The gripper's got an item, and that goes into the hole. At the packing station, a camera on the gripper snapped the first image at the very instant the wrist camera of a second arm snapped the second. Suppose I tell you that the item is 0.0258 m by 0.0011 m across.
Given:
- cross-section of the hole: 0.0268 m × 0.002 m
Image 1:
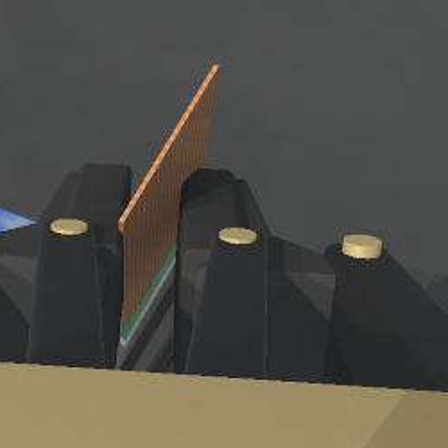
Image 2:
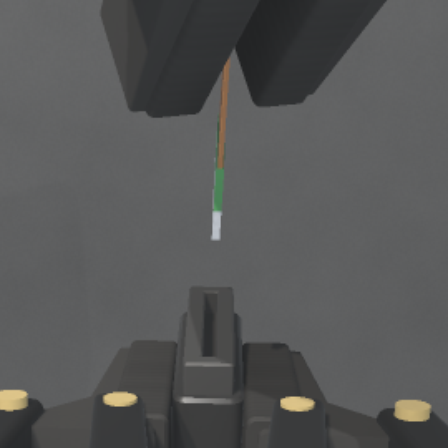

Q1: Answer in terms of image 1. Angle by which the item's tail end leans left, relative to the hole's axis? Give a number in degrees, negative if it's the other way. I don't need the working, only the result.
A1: 0

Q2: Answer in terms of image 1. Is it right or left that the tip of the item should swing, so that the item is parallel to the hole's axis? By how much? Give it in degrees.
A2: 0°

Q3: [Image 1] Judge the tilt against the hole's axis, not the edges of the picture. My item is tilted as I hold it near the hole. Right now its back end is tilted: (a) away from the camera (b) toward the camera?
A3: b

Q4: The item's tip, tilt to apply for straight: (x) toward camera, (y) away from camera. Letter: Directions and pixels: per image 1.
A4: x

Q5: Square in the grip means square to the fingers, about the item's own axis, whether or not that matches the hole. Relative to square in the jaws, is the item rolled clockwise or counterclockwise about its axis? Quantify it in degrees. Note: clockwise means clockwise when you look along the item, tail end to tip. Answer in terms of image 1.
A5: clockwise, 26°

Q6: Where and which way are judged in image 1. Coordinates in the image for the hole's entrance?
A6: x=154, y=322

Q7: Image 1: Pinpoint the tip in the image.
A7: x=159, y=283

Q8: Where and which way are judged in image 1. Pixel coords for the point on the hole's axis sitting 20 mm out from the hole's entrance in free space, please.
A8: x=157, y=278

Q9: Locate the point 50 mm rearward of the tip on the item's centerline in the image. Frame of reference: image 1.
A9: x=168, y=156

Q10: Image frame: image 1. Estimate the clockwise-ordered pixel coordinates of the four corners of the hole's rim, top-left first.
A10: x=182, y=264, x=192, y=269, x=124, y=382, x=114, y=377

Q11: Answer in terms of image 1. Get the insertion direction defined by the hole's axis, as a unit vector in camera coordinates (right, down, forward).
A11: [0.07, 0.40, 0.91]

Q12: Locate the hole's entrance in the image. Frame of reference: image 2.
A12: x=210, y=321

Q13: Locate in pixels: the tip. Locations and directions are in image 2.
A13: x=216, y=206

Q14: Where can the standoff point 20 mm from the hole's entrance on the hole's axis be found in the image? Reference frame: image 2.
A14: x=214, y=194

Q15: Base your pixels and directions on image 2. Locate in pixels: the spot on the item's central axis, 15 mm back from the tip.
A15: x=223, y=103

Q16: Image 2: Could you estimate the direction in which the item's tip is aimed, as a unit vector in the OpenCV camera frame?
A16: [0.00, 0.84, 0.55]

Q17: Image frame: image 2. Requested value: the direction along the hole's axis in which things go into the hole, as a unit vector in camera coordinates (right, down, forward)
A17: [0.02, 0.88, 0.48]

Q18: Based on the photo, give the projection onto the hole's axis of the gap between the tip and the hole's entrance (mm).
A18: 18 mm

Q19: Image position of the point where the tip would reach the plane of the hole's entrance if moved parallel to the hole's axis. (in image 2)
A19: x=212, y=321

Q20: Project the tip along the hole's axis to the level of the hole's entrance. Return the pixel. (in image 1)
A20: x=155, y=323
